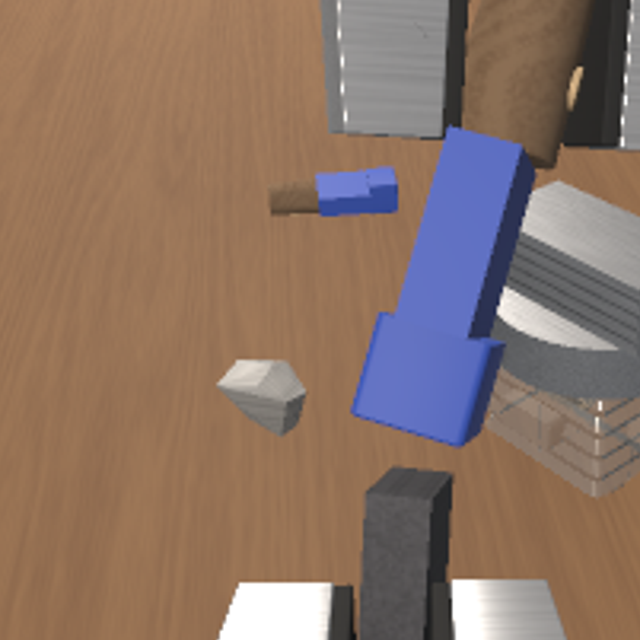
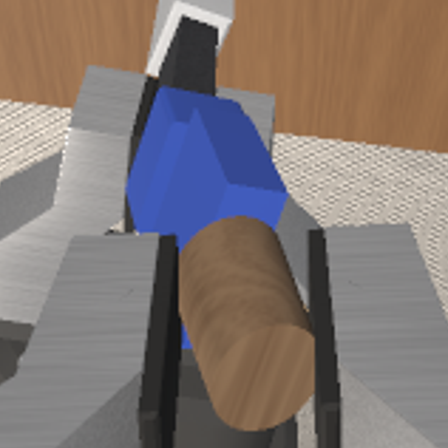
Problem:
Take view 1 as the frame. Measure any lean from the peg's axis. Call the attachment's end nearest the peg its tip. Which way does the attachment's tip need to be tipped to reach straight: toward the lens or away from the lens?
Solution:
Away from the lens, by 5°.
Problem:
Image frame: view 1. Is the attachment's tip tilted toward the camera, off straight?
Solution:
Yes.
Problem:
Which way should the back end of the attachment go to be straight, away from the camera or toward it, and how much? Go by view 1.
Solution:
Toward the camera, 5 degrees.
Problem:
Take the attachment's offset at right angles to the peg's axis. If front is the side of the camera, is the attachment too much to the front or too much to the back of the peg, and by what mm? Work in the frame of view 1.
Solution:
Too much to the back, 4 mm.
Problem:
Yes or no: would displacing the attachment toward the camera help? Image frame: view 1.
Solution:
Yes
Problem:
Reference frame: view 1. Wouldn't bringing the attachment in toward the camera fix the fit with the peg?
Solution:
Yes
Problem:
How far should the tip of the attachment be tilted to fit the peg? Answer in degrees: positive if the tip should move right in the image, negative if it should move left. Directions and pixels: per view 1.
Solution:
+13°
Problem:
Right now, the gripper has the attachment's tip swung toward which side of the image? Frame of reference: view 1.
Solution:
Left
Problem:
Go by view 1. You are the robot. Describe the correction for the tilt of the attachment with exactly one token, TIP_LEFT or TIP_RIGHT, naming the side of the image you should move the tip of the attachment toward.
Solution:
TIP_RIGHT
